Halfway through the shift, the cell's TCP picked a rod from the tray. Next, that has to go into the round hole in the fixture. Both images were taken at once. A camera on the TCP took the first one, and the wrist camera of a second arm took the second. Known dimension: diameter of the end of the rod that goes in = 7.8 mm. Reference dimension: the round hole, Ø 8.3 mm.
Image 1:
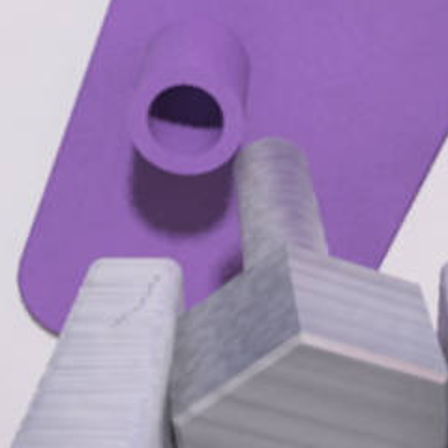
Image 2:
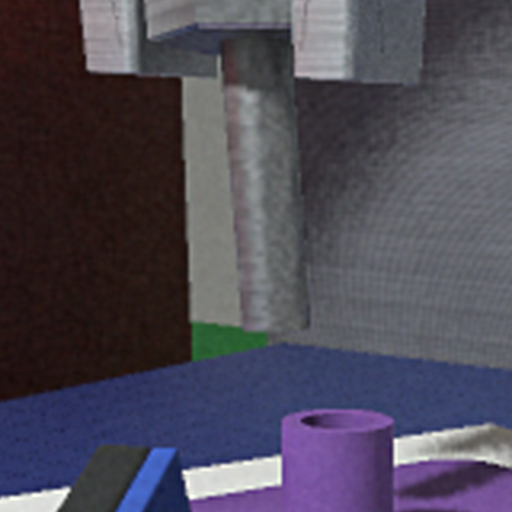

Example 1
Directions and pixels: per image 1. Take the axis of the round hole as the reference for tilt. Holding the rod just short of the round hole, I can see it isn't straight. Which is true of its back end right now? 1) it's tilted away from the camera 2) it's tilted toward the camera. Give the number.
1

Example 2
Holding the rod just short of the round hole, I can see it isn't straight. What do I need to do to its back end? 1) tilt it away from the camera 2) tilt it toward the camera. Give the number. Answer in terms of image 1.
2

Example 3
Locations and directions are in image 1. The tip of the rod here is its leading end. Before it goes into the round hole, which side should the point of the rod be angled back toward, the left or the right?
It should be angled back toward the right.

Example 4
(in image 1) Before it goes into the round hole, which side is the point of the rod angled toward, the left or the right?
It's angled toward the left.

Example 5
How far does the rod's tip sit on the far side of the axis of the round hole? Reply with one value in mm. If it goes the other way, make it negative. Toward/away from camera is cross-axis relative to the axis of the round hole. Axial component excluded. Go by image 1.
+0.1

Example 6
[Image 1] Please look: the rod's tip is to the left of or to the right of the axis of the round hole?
Right

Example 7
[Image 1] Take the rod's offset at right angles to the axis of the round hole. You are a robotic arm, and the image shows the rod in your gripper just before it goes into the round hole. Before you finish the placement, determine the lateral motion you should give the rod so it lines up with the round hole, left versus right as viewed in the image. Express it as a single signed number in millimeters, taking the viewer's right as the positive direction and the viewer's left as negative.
-9.5 mm
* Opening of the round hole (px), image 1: [185, 120]
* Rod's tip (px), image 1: [270, 171]
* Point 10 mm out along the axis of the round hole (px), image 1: [177, 159]
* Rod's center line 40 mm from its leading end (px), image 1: [313, 420]
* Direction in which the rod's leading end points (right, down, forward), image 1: [-0.11, -0.56, 0.82]
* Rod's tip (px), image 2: [277, 329]
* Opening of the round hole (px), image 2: [337, 420]
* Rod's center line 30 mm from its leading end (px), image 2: [256, 62]
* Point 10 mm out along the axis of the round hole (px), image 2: [336, 333]
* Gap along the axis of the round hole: 9.4 mm
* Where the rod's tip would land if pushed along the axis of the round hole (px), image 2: [278, 408]
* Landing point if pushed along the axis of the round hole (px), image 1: [273, 134]

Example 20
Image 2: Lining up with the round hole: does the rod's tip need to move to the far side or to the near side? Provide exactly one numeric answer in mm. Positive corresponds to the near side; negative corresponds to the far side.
+6.8

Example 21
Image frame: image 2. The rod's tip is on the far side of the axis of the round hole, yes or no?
Yes
